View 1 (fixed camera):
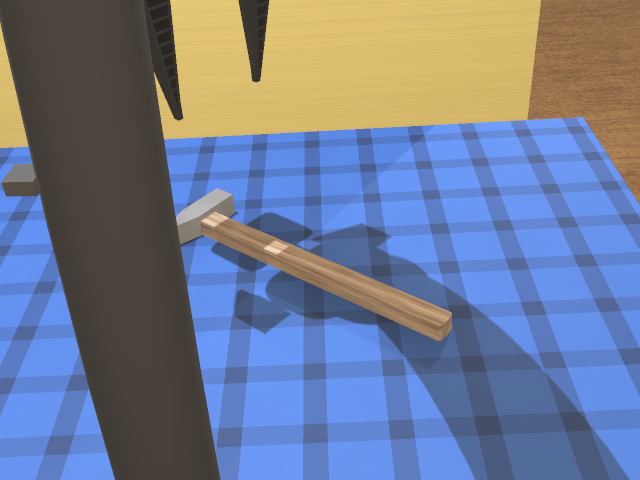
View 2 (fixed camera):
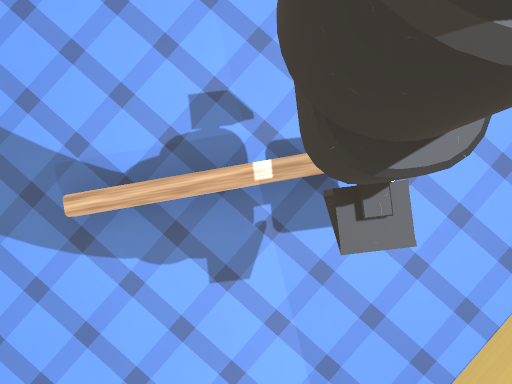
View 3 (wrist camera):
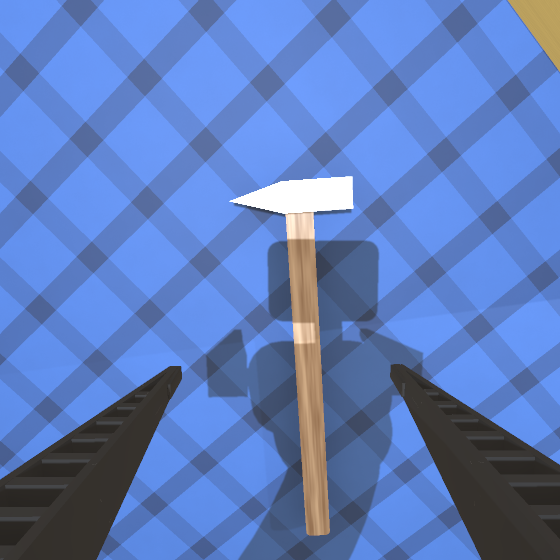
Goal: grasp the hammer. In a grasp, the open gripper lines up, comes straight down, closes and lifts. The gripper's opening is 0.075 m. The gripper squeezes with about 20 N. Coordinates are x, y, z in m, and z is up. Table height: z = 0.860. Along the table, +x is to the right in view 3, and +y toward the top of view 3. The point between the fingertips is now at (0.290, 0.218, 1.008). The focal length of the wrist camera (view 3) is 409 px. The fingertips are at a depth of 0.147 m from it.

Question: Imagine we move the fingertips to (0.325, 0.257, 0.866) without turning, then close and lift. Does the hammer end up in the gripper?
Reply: Yes.

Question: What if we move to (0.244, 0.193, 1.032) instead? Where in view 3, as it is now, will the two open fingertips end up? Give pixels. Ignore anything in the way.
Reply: (21, 478) and (258, 477)

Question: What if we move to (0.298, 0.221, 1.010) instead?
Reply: (201, 367) and (415, 366)

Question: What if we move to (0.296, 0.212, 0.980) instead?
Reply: (212, 357) and (387, 356)

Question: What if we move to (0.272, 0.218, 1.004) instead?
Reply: (136, 368) and (339, 366)

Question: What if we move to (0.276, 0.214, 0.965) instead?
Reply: (174, 340) and (335, 339)

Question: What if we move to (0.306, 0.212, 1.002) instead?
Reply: (228, 379) and (427, 378)

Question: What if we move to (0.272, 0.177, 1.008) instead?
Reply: (140, 472) and (337, 471)

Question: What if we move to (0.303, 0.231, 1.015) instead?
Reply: (212, 343) and (435, 341)
